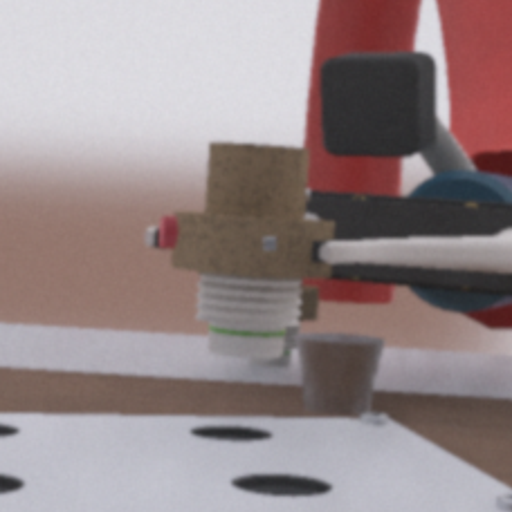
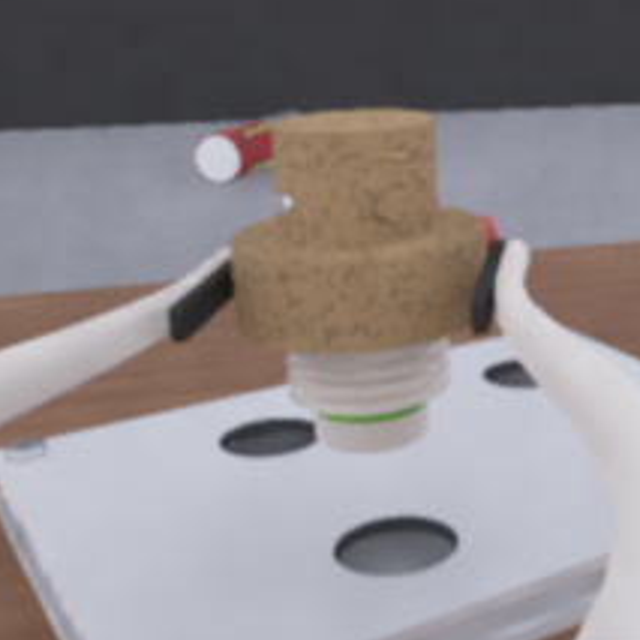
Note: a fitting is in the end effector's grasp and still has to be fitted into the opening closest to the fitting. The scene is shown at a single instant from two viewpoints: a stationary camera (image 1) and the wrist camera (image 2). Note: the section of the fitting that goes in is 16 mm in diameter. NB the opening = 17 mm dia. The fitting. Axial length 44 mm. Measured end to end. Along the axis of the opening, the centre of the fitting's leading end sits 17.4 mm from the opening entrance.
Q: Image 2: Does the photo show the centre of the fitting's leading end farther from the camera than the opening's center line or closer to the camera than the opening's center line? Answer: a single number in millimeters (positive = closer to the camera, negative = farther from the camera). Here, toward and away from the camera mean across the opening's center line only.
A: -1
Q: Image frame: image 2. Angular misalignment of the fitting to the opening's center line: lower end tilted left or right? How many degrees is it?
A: right, 1 degree
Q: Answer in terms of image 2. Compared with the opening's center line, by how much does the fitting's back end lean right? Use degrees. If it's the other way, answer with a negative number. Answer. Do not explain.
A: -1
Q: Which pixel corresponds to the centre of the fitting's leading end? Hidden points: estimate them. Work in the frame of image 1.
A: (245, 353)
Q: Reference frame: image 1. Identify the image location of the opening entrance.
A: (231, 433)
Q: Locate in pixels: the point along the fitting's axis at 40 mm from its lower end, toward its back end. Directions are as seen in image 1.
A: (258, 166)
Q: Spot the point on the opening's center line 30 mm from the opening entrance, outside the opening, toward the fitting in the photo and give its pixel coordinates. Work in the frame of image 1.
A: (238, 293)
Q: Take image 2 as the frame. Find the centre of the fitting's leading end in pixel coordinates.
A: (374, 431)
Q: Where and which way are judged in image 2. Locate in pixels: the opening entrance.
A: (396, 544)
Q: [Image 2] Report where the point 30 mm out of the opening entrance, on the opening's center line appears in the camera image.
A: (387, 347)
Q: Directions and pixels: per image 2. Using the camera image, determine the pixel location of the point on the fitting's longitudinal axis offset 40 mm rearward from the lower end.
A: (355, 152)
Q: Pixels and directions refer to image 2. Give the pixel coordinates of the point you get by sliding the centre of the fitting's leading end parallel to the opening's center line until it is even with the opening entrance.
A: (379, 544)
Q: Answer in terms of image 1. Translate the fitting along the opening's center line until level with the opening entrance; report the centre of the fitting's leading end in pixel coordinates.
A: (241, 434)
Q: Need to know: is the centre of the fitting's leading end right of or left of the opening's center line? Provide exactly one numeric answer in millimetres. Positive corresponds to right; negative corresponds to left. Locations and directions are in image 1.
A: +2
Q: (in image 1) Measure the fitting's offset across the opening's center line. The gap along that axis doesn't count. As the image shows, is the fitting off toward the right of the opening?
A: Yes
